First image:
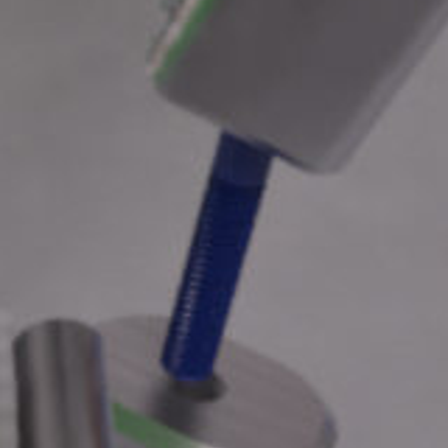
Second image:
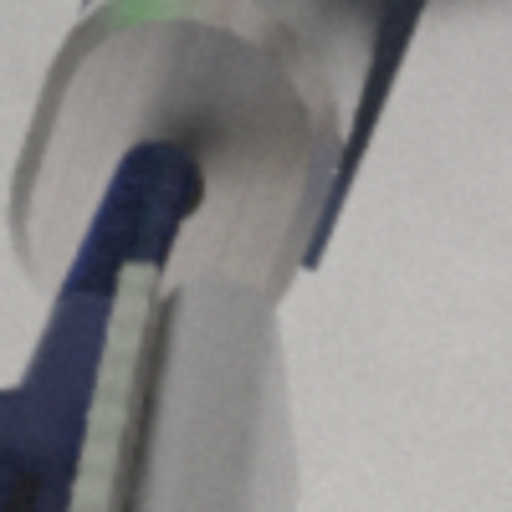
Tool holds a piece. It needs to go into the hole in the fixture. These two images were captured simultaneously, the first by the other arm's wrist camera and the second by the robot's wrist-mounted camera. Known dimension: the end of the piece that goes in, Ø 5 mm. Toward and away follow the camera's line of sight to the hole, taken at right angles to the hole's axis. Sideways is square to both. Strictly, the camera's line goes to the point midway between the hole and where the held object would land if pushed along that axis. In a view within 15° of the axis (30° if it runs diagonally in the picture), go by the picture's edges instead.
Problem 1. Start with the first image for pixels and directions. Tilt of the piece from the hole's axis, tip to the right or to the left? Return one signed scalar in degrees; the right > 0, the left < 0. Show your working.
Tip at [185, 366]
20 mm back along its center line: [238, 176]
If it were straight, that would be at [231, 178]
The difference has a component of 5.9 px to the right
At about 12.09 px/mm, that's 5.9 / 12.09 = 0.5 mm
Its rear end leans asin(0.5 / 20) = 1° that way, so its tip points to the left
=> -1
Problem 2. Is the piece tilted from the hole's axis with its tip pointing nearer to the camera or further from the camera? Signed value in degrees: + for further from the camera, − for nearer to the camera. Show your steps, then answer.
Tip at [185, 366]
20 mm back along its center line: [238, 176]
If it were straight, that would be at [231, 178]
The difference has a component of 3.1 px further from the camera
At about 5.91 px/mm, that's 3.1 / 5.91 = 0.5 mm
Its rear end leans asin(0.5 / 20) = 1° that way, so its tip points nearer to the camera
=> -1
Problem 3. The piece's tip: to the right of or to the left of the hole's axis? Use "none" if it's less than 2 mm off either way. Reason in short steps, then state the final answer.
Tip at [185, 366], hole at [197, 383]
Gap along the axis ≈ 1.5 mm
Pushed straight in, it lands at [182, 380]
Its miss has a component of 15.5 px to the left
Scale that way ≈ 11.12 px/mm
Offset = 15.5 / 11.12 = 1.4 mm
=> none
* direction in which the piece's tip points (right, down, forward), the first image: [-0.13, 0.80, 0.58]
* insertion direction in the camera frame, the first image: [-0.10, 0.80, 0.60]
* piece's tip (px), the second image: [156, 174]
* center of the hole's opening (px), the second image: [162, 185]
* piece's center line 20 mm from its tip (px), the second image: [93, 328]
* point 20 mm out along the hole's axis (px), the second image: [91, 329]
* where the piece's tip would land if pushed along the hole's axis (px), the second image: [161, 165]
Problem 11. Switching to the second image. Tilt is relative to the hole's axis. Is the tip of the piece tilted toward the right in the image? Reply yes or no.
no
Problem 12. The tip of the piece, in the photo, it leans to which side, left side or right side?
left
